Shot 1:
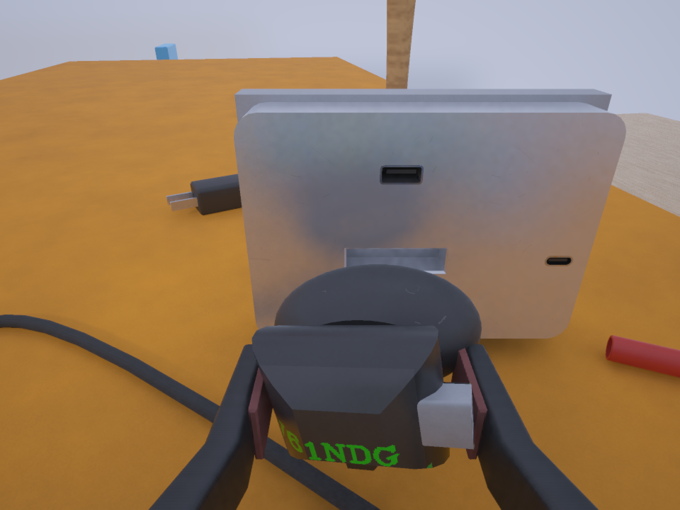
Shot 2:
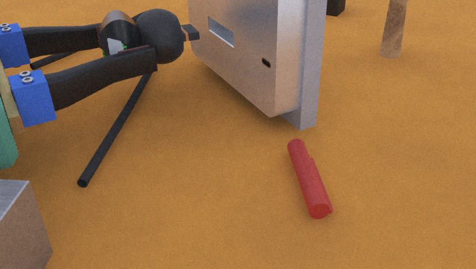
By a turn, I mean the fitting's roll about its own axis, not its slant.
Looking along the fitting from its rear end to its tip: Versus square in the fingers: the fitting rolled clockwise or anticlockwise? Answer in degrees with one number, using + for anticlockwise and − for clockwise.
10
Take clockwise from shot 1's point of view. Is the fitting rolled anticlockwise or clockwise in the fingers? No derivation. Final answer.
anticlockwise
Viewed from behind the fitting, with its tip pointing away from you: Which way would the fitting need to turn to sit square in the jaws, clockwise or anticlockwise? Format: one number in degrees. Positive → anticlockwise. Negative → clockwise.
-10
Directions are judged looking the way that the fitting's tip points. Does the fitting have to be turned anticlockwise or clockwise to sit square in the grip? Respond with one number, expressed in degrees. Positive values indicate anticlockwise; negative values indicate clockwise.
-10
